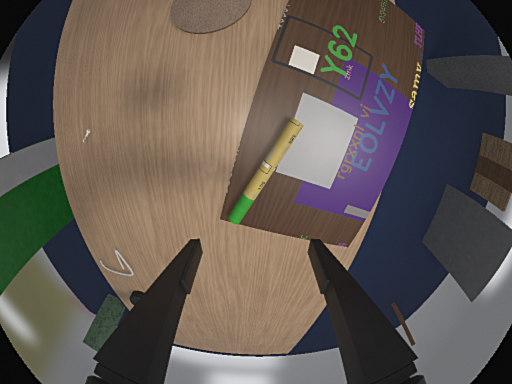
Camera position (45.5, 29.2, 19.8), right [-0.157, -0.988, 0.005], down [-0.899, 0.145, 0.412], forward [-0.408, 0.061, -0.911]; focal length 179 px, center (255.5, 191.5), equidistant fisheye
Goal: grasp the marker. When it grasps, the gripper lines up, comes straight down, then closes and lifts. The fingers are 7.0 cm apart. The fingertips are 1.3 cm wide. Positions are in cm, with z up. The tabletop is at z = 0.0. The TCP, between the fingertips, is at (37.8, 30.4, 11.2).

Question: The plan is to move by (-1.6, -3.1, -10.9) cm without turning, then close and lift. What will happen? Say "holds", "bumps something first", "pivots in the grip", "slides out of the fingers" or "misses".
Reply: bumps something first

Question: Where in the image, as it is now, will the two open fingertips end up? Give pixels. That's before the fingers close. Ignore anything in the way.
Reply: (253, 191) and (310, 191)

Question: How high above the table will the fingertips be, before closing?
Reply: 0.3 cm
